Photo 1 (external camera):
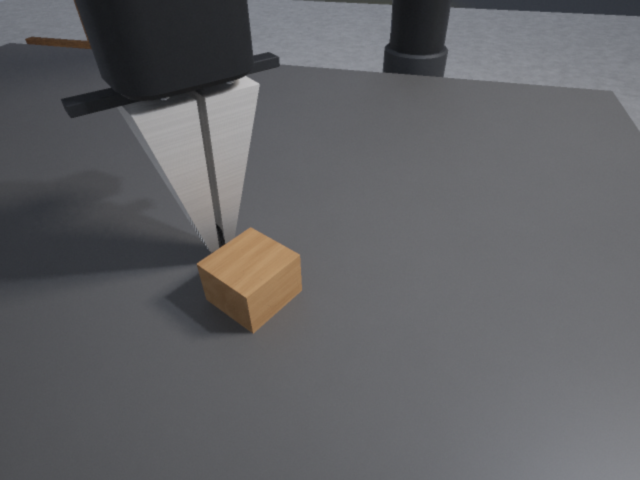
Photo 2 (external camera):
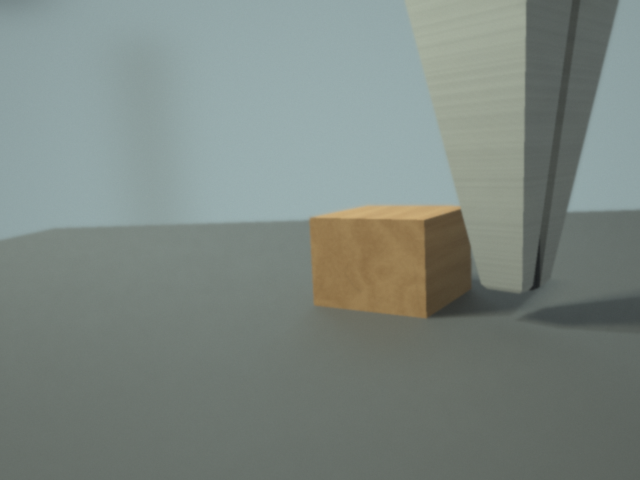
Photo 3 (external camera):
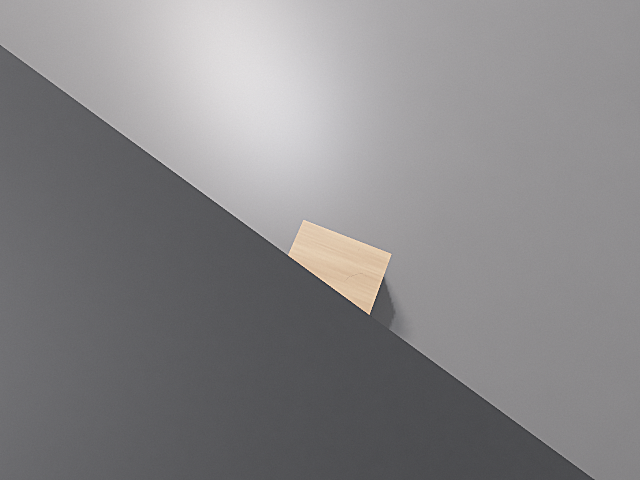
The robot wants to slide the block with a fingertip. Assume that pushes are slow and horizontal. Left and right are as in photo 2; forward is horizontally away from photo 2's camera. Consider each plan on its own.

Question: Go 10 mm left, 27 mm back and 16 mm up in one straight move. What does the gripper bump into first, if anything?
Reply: Nothing

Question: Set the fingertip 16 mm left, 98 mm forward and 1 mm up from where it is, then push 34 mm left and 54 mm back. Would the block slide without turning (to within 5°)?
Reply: No.

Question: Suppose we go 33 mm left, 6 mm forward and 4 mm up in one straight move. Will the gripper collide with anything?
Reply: Yes.
